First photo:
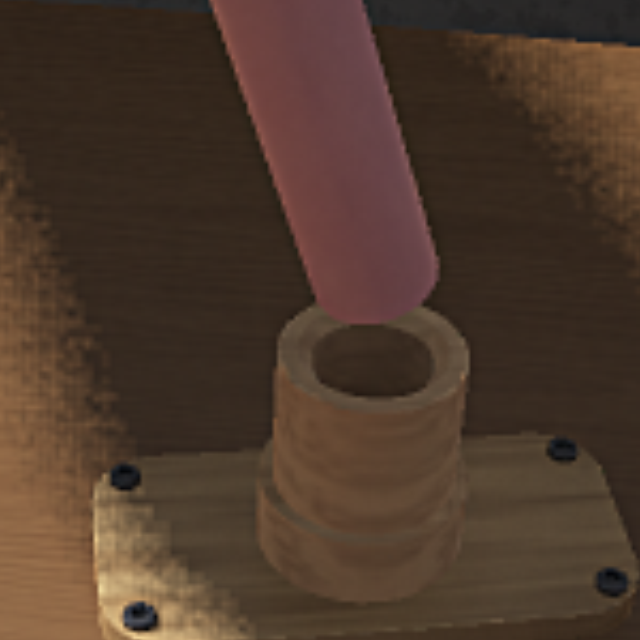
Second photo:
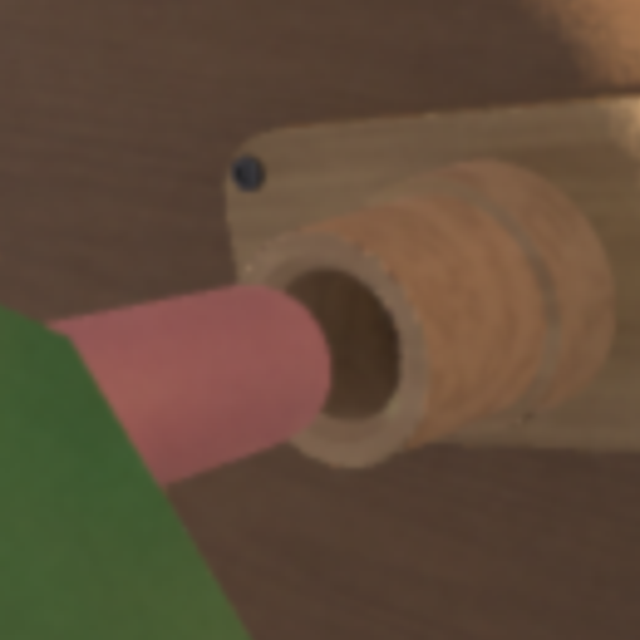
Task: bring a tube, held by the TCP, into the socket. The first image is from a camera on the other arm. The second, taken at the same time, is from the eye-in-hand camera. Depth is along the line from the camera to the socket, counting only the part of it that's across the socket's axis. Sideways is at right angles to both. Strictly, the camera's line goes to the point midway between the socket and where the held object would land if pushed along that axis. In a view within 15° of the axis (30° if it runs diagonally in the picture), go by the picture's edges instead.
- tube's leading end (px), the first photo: (376, 277)
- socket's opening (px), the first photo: (373, 350)
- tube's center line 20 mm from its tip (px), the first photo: (341, 171)
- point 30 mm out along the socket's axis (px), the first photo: (388, 171)
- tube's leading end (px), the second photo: (253, 364)
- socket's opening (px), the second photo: (325, 348)
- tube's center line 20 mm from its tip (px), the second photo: (179, 385)
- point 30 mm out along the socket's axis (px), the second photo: (150, 411)
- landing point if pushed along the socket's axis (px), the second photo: (329, 337)
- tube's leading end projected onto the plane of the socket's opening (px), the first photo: (369, 356)
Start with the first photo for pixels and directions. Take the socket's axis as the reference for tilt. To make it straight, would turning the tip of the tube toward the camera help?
Yes
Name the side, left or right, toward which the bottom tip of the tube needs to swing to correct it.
left
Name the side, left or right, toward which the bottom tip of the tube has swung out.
right
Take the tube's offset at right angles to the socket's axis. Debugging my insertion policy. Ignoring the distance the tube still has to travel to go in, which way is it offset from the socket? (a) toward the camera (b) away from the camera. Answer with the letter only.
a
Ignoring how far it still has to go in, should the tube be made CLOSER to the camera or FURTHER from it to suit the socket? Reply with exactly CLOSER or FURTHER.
FURTHER
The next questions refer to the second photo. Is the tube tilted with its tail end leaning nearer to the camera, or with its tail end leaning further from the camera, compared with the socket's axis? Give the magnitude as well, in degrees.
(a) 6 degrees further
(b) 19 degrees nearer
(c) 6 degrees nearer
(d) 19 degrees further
b
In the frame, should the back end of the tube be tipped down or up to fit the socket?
down
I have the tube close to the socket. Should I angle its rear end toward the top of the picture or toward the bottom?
Bottom
